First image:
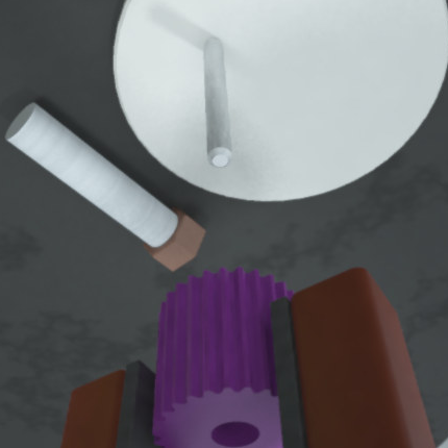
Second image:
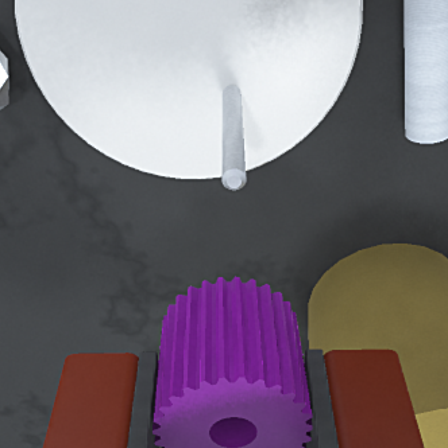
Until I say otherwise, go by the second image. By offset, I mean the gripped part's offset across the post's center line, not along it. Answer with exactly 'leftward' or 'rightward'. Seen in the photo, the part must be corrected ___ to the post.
rightward
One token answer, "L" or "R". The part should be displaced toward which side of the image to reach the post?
R
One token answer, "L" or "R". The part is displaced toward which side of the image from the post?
L
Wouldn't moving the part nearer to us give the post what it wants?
Yes
